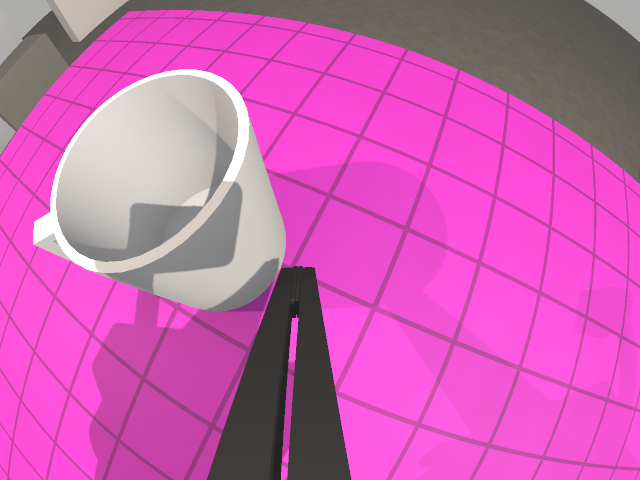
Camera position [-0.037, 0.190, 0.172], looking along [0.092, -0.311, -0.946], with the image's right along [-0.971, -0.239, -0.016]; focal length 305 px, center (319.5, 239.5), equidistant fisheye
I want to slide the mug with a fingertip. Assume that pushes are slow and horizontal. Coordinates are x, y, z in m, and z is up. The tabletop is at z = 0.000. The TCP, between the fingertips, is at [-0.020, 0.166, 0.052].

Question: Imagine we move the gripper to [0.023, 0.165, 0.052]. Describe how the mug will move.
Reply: It slides, and turns clockwise by about 10° (seen from above).

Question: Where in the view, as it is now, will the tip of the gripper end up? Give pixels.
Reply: [204, 246]

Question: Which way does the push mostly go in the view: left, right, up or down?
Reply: left
